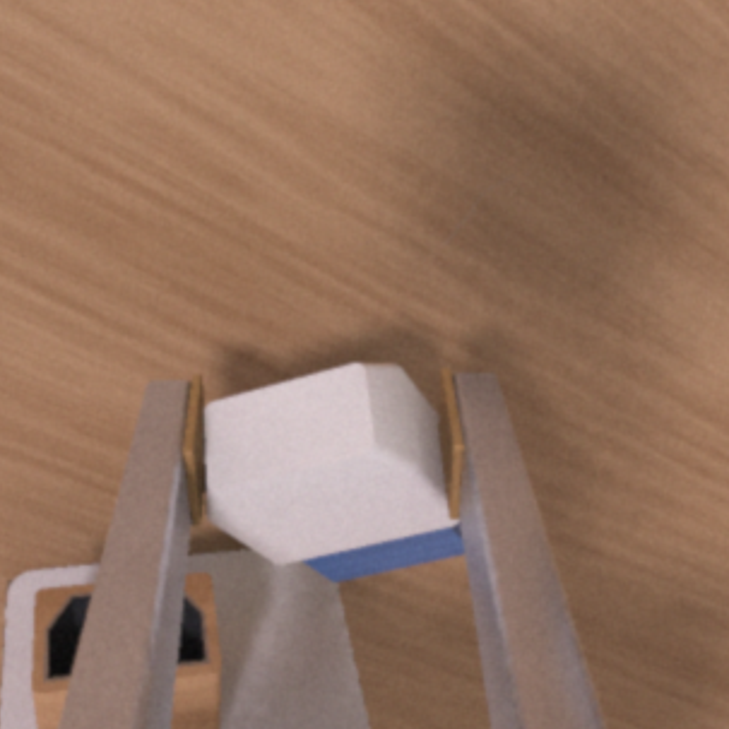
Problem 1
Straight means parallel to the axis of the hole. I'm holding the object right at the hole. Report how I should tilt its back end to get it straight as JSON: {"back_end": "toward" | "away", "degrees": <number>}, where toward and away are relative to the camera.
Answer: {"back_end": "away", "degrees": 23.9}

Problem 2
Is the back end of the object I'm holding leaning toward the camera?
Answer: Yes.

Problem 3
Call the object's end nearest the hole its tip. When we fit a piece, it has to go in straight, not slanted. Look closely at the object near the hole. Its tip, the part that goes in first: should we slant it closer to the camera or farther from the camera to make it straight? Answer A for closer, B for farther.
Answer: A

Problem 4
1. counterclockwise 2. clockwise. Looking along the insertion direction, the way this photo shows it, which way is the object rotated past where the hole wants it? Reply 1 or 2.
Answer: 2

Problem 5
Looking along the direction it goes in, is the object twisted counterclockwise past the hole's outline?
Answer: No.

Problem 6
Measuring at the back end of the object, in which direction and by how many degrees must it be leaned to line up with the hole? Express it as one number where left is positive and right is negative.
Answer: -25.3°

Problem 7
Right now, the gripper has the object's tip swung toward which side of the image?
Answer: Right

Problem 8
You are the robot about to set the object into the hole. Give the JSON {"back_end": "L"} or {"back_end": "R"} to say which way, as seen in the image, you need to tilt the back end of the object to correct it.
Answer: {"back_end": "R"}

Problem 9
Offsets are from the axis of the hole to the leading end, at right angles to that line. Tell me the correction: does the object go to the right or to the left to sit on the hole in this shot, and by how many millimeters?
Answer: To the left, 40.8 millimeters

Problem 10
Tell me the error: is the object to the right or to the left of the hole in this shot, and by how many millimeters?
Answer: To the right, 40.8 millimeters

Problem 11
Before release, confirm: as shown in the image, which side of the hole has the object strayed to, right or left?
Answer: Right

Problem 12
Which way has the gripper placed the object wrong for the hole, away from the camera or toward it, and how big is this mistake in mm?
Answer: Away from the camera, 10.5 mm.

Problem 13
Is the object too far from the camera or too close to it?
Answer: Too far from the camera, by 10.5 mm.

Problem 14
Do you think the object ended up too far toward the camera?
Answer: No
